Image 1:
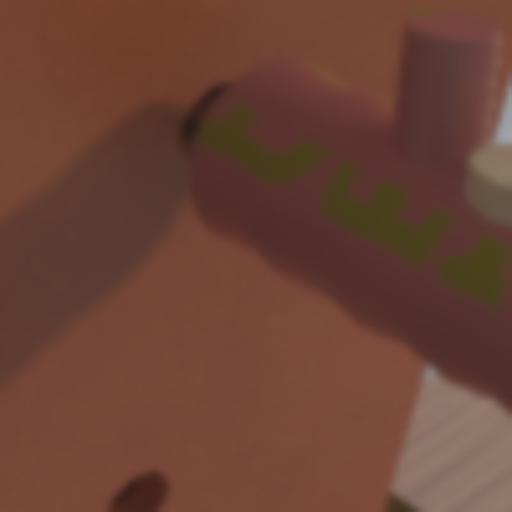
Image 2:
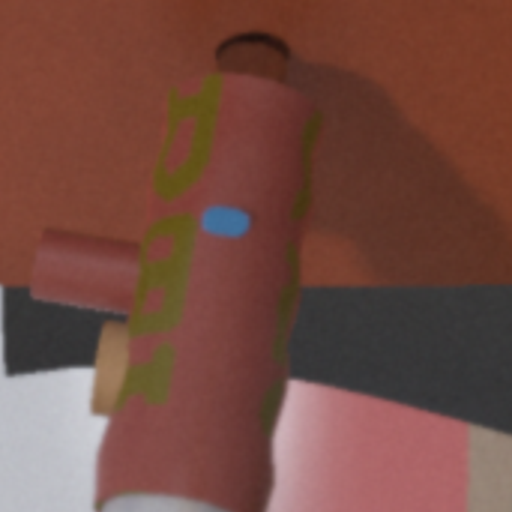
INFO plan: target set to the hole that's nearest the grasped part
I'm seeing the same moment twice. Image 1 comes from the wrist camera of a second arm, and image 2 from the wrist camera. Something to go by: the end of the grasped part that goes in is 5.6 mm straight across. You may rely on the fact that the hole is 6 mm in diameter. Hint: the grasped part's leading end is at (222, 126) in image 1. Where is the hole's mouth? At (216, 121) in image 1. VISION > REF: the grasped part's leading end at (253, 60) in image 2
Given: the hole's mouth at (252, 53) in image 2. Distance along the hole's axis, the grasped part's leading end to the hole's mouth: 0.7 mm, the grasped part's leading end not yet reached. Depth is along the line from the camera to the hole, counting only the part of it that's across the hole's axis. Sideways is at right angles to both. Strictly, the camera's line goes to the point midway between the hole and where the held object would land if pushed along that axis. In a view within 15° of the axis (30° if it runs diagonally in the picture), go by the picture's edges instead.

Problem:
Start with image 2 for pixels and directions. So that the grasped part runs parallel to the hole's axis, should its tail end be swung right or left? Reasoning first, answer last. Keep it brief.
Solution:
Leading end at (253, 60)
30 mm back along its center line: (194, 413)
If it were straight, that would be at (274, 407)
The difference has a component of 80.9 px left
At about 14.02 px/mm, that's 80.9 / 14.02 = 5.8 mm
Its tail end leans asin(5.8 / 30) = 11° that way, so its leading end points right
Answer: Right
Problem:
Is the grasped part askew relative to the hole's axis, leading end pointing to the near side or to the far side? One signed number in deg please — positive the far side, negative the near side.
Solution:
-3
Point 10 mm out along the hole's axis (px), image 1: (313, 196)
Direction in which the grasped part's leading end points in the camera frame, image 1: [-0.49, -0.36, 0.80]
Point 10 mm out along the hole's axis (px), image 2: (259, 160)
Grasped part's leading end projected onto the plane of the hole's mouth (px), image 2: (252, 53)
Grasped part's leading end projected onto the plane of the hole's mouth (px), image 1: (216, 121)
